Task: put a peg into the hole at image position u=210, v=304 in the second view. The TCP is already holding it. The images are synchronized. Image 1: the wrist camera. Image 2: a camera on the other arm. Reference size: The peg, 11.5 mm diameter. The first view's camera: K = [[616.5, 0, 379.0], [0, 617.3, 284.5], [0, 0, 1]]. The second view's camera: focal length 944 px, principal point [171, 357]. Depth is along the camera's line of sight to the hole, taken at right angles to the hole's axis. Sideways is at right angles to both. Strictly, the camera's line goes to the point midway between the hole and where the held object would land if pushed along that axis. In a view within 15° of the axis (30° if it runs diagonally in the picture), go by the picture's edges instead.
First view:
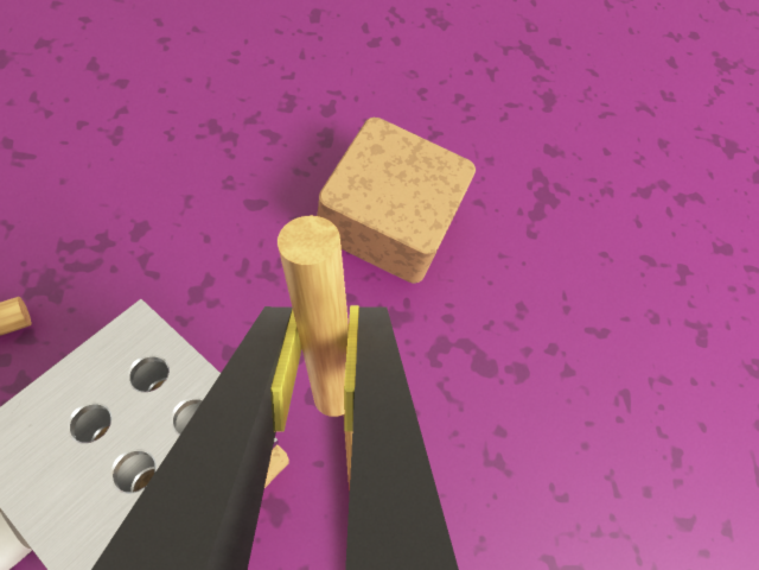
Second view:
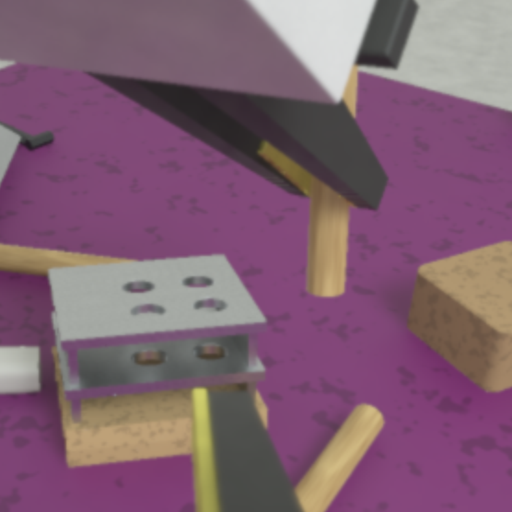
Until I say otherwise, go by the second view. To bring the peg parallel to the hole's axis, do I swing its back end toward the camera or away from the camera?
toward
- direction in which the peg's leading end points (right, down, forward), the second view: [0.02, 0.91, 0.42]
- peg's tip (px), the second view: [325, 289]
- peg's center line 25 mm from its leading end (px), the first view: [327, 354]
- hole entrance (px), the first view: [192, 417]
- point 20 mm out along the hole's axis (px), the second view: [210, 248]
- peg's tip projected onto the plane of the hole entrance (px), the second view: [322, 336]
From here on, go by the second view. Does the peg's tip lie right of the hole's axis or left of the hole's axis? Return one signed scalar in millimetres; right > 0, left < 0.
36.3
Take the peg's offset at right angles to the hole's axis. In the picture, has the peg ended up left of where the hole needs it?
No
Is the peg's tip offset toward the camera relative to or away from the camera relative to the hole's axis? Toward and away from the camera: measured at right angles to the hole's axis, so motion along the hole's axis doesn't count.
toward
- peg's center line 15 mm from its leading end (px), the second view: [327, 242]
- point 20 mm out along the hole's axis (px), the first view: [174, 390]
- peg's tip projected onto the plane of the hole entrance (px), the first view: [336, 417]
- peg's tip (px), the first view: [334, 396]
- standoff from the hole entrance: 15.6 mm
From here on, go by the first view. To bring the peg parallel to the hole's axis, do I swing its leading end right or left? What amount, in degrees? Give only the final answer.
1 degree left
